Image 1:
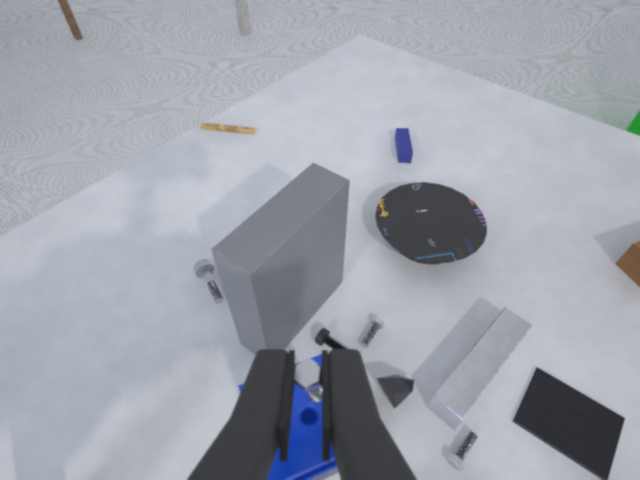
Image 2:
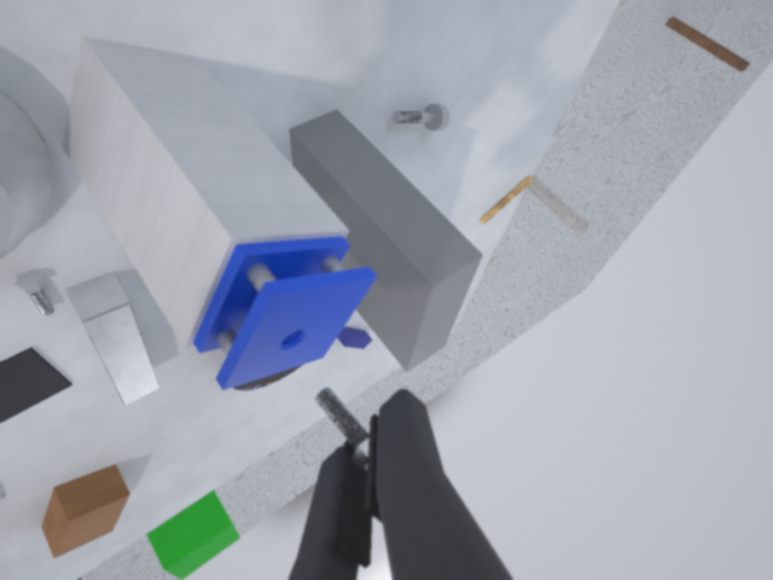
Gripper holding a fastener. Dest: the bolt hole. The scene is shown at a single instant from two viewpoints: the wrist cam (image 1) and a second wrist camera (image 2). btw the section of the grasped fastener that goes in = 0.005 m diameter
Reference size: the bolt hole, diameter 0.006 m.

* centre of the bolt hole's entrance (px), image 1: (308, 414)
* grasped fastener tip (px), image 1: (316, 394)
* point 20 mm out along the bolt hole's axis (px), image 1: (307, 393)
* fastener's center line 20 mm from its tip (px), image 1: (307, 374)
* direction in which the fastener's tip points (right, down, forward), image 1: [0.11, 0.57, 0.81]
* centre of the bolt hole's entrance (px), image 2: (293, 340)
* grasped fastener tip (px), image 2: (322, 393)
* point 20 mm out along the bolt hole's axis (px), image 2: (336, 400)
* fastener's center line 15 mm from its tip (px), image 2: (359, 437)
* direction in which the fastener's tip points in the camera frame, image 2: [-0.64, -0.60, 0.48]
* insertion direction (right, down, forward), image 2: [-0.61, -0.70, 0.38]
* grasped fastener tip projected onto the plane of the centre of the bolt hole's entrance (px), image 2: (289, 347)
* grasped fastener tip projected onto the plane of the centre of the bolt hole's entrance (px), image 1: (316, 411)
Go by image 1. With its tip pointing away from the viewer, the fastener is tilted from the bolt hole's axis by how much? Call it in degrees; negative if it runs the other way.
5
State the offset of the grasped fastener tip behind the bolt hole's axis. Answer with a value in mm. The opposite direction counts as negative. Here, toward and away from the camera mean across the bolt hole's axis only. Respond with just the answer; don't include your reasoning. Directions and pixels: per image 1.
1.2
